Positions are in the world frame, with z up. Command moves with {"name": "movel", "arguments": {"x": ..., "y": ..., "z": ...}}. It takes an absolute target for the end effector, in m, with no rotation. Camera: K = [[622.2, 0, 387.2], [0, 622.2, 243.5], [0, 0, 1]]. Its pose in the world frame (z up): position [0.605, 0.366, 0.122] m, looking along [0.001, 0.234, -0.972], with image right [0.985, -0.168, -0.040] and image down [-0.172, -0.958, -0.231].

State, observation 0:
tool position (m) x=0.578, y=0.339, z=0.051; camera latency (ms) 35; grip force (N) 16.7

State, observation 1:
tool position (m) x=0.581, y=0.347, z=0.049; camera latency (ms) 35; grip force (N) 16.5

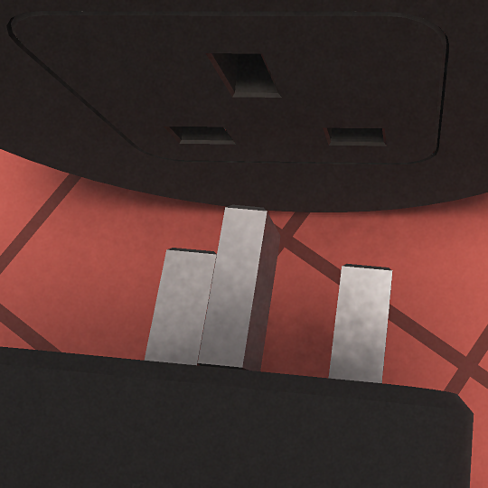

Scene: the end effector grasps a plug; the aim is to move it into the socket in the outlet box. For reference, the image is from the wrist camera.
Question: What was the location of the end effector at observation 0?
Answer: x=0.578, y=0.339, z=0.051

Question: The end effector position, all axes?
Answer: x=0.581, y=0.347, z=0.049

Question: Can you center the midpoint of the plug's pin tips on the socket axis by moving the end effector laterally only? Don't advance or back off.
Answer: {"name": "movel", "arguments": {"x": 0.578, "y": 0.348, "z": 0.045}}
